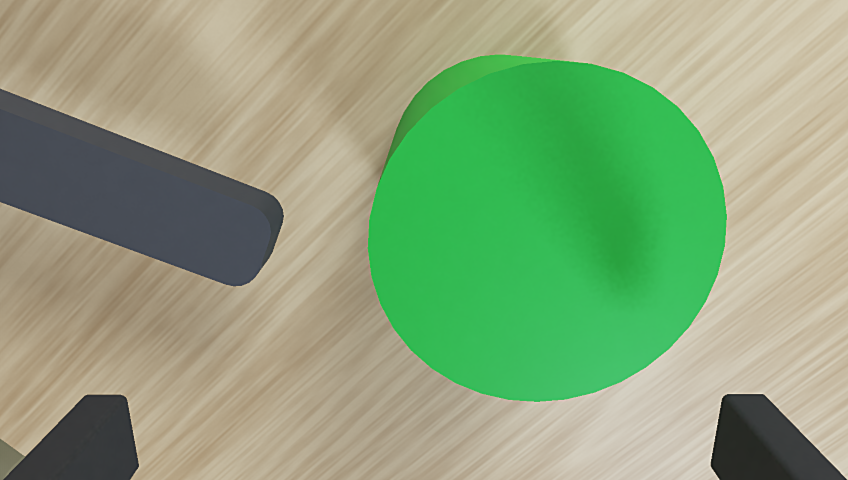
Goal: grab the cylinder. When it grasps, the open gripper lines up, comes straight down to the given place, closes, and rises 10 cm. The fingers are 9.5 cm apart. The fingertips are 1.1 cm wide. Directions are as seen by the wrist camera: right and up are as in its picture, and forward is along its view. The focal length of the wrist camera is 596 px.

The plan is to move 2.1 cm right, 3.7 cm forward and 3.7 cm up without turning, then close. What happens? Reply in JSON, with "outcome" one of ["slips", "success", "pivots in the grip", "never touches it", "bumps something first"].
{"outcome": "success"}
